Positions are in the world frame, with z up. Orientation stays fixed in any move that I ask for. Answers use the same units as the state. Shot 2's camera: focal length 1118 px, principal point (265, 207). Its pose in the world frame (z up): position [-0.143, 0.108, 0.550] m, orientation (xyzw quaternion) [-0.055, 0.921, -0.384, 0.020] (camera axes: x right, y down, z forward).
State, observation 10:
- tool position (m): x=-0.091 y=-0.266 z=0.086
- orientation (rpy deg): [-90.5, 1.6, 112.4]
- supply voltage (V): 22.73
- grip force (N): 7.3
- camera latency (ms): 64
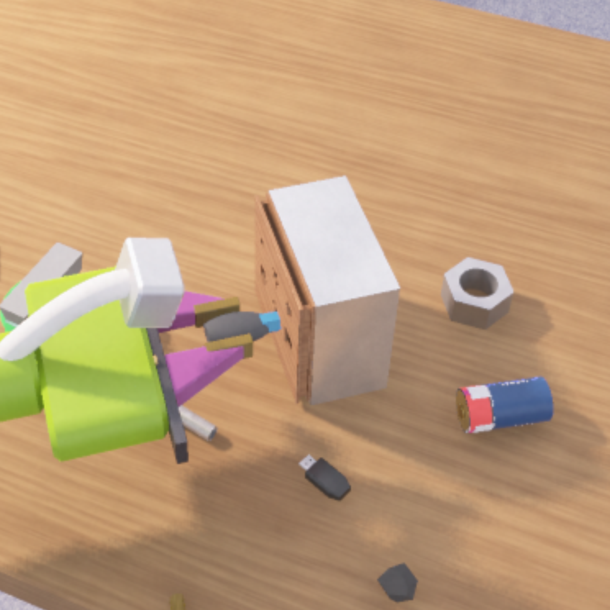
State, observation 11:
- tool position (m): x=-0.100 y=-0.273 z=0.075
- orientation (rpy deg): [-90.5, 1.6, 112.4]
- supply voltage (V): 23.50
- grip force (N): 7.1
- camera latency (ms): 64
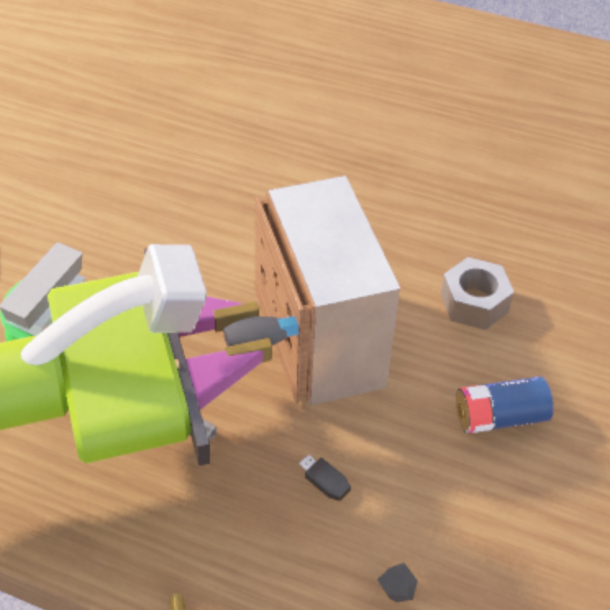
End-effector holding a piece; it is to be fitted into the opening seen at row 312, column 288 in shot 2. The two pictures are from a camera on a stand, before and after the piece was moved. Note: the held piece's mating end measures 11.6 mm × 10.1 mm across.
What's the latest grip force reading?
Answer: 7.1 N
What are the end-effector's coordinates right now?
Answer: x=-0.100 y=-0.273 z=0.075
